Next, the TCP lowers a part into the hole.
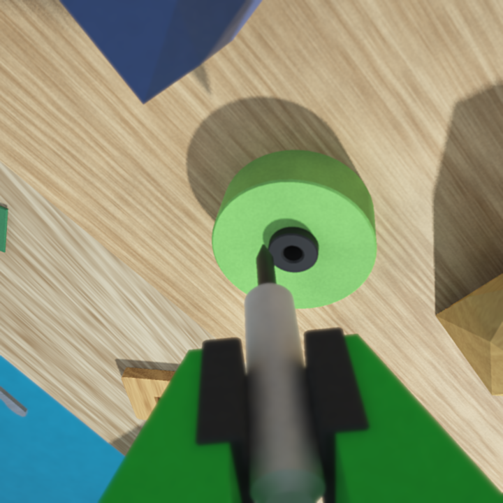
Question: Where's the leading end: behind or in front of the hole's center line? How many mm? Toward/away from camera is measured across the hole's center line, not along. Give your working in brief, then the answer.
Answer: Leading end at [263, 245], hole at [292, 254]
Gap along the axis ≈ 9.1 mm
Pushed straight in, it lands at [267, 224]
Its miss has a component of 25.4 px toward the viewer
Scale that way ≈ 2.83 px/mm
Offset = 25.4 / 2.83 = 9.0 mm
=> in front, 9.0 mm
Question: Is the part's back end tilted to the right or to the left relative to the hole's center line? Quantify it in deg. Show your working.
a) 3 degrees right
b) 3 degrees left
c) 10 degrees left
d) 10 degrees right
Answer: Leading end at [263, 245]
50 mm back along its center line: [279, 403]
If it were straight, that would be at [225, 418]
The difference has a component of 50.0 px to the right
At about 5.73 px/mm, that's 50.0 / 5.73 = 8.7 mm
Its back end leans asin(8.7 / 50) = 10° that way, so its leading end points to the left
=> d
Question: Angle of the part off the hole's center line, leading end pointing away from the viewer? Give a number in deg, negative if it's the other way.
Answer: 7
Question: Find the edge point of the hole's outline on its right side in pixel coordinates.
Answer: [302, 256]
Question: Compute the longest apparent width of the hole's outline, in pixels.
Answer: 20 px
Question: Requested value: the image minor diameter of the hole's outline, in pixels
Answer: 15 px
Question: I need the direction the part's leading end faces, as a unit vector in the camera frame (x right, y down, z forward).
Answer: [-0.03, -0.55, 0.83]
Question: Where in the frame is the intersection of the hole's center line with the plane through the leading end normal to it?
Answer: [289, 276]
